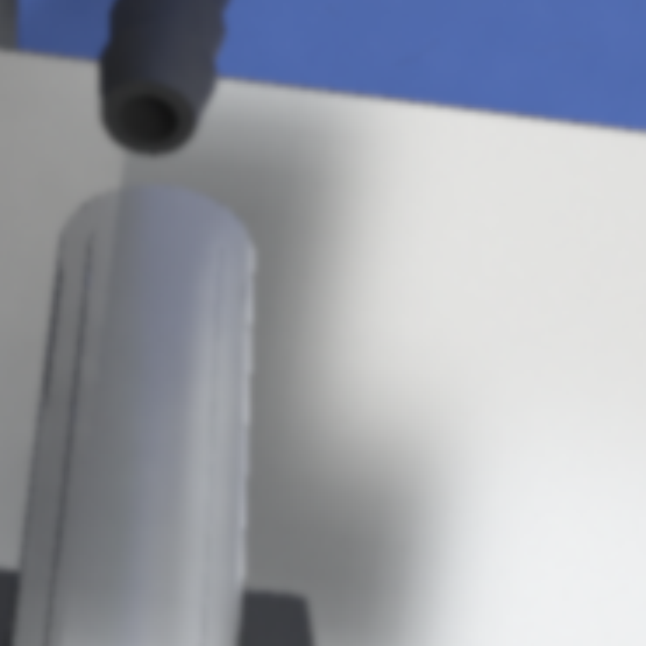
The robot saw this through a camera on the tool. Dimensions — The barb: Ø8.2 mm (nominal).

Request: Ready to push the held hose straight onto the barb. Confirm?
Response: No. Swing the held hose's back end 4.4° left, pivoting on its leading end. Move the held hose 2.1 mm left and 2.8 mm towards the camera. Then guide it straight on.
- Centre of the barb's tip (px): [148, 119]
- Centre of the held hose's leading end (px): [155, 251]
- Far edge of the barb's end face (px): [141, 155]
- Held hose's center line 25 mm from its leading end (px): [129, 581]
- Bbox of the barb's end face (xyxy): [100, 80, 196, 156]
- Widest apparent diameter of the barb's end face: 98 px
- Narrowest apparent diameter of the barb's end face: 75 px
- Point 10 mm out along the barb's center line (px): [126, 226]
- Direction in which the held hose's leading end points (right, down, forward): [0.08, -0.81, 0.58]
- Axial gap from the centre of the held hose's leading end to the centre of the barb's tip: 8.9 mm
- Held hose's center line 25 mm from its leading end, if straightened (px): [96, 572]
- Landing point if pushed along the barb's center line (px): [172, 157]
